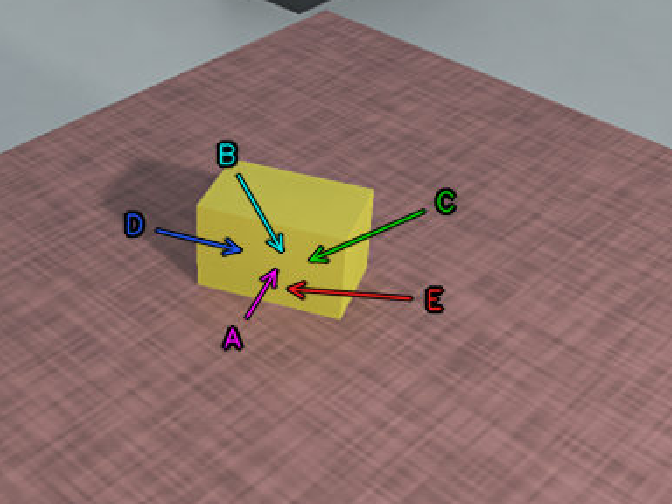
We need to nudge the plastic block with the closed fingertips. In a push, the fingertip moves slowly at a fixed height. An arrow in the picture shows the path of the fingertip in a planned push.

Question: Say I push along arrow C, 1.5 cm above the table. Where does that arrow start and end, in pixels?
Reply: From (423, 211) to (311, 260)

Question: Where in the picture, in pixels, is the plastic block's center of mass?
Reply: (284, 237)

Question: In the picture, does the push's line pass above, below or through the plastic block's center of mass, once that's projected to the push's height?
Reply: Below it

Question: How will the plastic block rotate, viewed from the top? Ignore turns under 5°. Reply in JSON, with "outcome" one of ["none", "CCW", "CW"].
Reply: {"outcome": "CW"}
